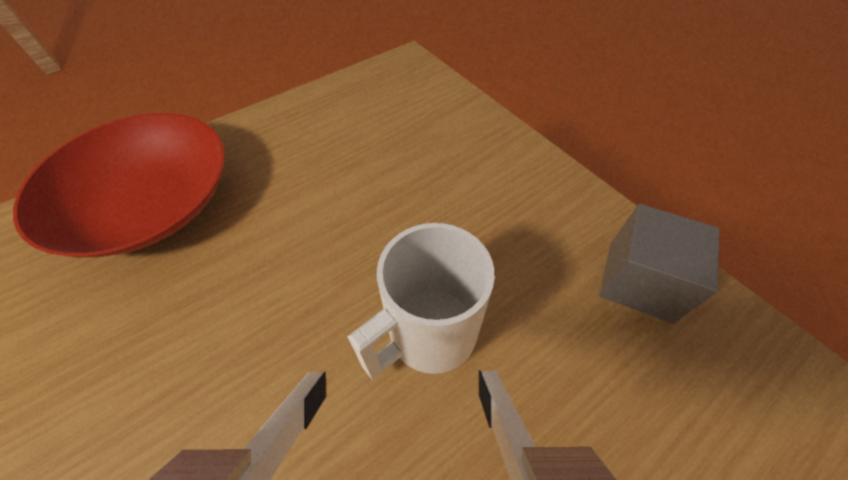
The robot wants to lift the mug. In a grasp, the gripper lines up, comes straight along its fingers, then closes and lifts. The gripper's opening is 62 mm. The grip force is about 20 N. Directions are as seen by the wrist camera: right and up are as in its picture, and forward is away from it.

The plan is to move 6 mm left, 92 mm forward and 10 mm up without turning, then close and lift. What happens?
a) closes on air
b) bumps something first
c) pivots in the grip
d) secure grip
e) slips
b

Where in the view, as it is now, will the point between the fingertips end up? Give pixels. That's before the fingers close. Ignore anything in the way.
(401, 314)

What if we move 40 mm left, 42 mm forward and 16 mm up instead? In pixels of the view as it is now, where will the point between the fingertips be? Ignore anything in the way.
(330, 322)

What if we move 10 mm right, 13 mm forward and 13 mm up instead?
(426, 342)

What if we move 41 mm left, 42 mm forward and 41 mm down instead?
(327, 432)

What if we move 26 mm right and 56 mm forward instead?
(454, 345)

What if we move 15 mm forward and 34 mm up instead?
(404, 294)

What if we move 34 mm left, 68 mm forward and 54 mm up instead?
(349, 248)

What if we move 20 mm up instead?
(401, 333)

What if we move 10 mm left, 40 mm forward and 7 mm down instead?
(386, 367)
